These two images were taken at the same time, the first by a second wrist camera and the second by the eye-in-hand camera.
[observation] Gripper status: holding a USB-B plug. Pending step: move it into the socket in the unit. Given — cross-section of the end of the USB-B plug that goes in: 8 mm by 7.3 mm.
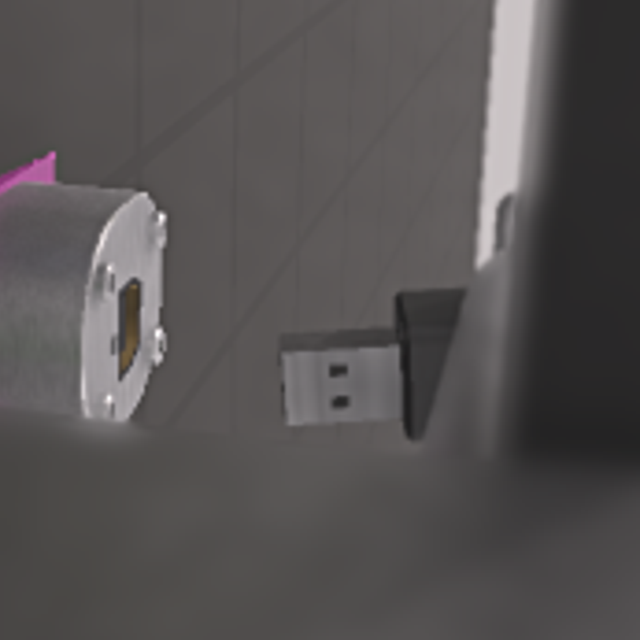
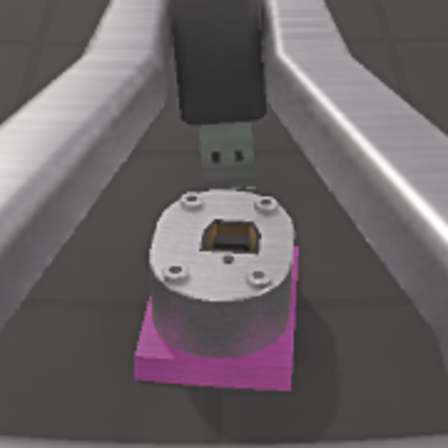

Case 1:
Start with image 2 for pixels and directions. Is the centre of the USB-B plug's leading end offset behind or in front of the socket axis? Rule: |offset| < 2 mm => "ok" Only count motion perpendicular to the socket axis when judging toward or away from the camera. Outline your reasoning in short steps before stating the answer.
Image 2: tip at (230, 180), socket at (231, 236)
Image 1: tip at (281, 373), socket at (129, 324)
Let g be the gap along the axis, d the offset away from image 2's camera, and s the offset to the right in image 2
s ≈ -0.3 mm
In image 2 it looks 9.0 mm out along the axis: 0.79 g + 0.61 d = 9.0
In image 1 it looks 15.6 mm out along the axis: 0.97 g + 0.22 d + 0.1 s = 15.6
Solving: g = 18.1 mm, d = -8.7 mm
Answer: in front
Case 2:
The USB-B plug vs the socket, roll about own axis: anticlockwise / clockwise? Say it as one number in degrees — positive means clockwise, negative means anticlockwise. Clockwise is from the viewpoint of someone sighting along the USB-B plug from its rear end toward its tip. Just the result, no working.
-6
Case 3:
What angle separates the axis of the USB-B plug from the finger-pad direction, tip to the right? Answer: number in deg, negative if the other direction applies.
5
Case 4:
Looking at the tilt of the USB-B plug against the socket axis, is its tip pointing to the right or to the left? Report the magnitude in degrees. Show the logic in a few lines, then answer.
Tip at (230, 180)
20 mm back along its center line: (219, 62)
If it were straight, that would be at (231, 70)
The difference has a component of 11.6 px to the left
At about 6.61 px/mm, that's 11.6 / 6.61 = 1.8 mm
Its rear end leans asin(1.8 / 20) = 5° that way, so its tip points to the right
Answer: 5° right
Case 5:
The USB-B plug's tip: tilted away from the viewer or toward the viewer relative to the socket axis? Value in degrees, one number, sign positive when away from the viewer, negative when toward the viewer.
-10
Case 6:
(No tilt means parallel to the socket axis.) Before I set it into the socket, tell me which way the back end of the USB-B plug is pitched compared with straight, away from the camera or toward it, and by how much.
Away from the camera by 10°
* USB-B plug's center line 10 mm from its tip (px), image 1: (380, 367)
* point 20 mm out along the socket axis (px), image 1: (312, 343)
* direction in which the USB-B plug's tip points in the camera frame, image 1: [-0.98, 0.05, -0.17]
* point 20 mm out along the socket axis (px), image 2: (232, 142)
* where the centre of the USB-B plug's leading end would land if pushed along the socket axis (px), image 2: (229, 266)
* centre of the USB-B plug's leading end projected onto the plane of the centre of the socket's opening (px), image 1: (108, 354)
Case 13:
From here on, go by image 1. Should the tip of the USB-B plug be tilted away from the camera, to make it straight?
Yes
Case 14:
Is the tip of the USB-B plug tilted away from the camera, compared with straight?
No
